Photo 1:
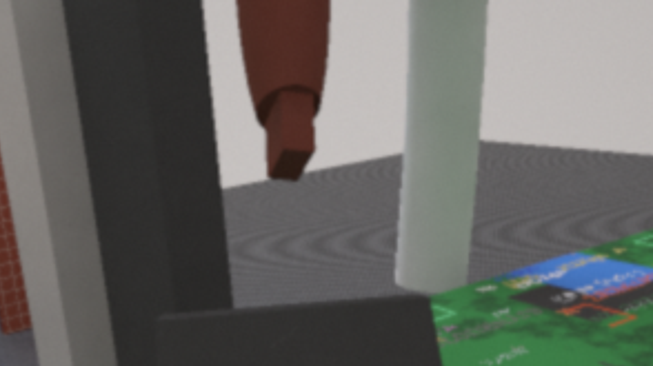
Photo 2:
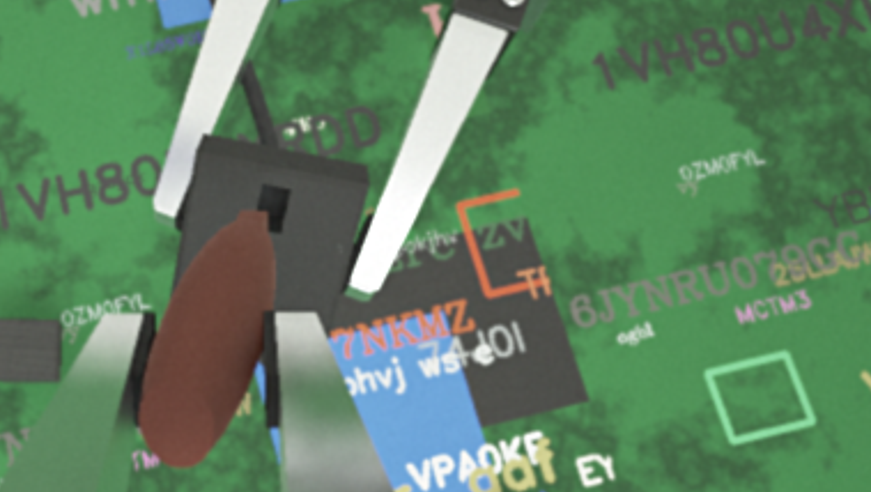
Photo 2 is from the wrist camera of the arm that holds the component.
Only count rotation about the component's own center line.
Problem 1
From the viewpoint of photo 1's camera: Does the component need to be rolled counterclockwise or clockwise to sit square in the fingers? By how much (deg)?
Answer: 0°
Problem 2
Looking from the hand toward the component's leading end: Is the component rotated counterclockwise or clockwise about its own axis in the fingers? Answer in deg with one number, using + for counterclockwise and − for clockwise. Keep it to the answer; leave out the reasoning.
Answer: 0
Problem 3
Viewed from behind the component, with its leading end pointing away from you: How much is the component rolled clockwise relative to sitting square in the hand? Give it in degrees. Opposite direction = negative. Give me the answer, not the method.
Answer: 0
